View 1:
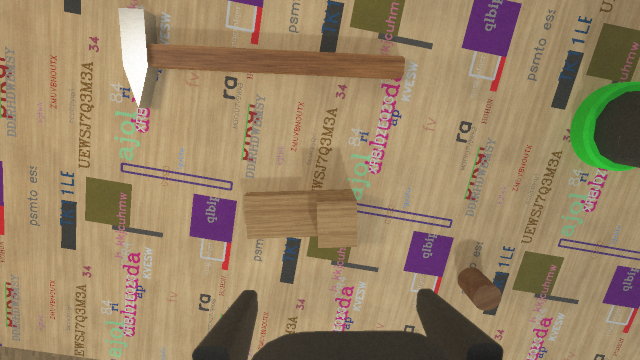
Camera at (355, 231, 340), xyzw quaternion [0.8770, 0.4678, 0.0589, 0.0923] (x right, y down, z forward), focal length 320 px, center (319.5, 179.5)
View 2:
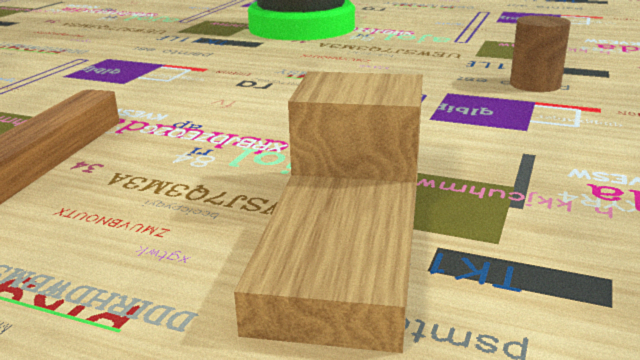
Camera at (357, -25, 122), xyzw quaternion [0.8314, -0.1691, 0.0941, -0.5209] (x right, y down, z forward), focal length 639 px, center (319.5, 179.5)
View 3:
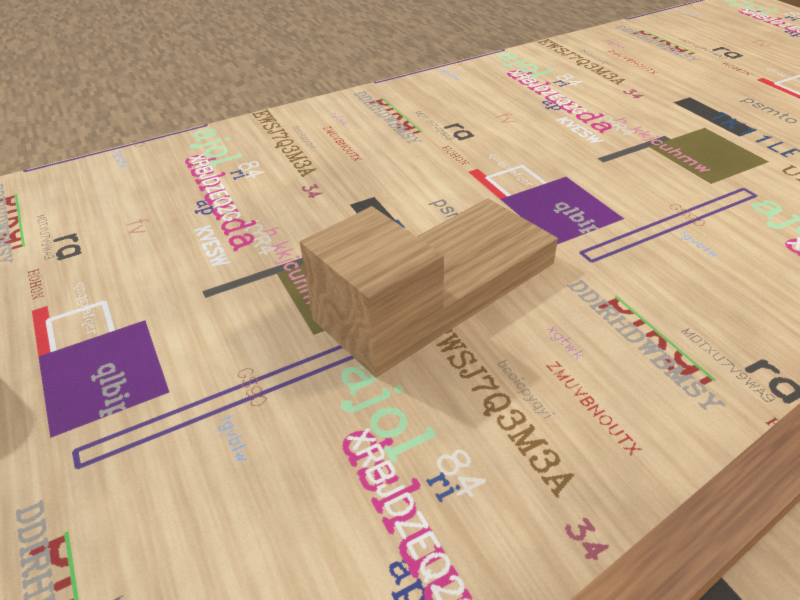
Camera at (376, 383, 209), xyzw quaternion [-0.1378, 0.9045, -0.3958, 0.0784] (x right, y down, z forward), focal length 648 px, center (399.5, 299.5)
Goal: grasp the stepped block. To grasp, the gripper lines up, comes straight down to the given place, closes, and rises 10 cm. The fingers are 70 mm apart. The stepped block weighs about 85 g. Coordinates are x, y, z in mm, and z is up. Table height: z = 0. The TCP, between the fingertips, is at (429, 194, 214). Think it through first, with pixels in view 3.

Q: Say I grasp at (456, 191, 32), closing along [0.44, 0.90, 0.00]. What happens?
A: Open fingertips: (313, 320) and (433, 240)
Their height above the table: 32 mm
Way in: clear.
The fingers overlap it by 13 mm from their tips.
Width at the pads: 39 mm
Once gripped, the pads press on it about 5° from head-on.
Weight: about 85 g
Center of mass: (414, 277), 24 mm horizontally from the middle of where it's gripped
The pads can hold that.
Answer: It's held firmly, and lifts cleanly.
